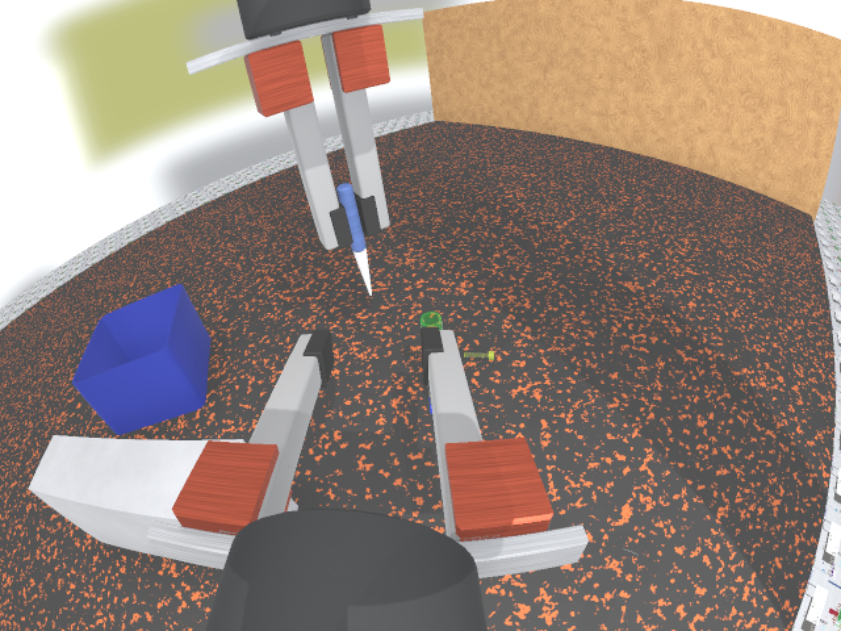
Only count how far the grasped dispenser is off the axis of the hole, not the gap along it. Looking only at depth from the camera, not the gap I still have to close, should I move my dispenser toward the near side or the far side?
Toward the near side.

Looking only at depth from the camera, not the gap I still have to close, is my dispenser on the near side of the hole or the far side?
It's on the far side.

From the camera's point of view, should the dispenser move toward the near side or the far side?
Toward the near side.

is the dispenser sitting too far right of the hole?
no

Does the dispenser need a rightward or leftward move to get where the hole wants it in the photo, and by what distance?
Rightward, 32.8 mm

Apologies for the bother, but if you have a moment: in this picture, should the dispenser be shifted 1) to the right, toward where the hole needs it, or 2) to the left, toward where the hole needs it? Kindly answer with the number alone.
1
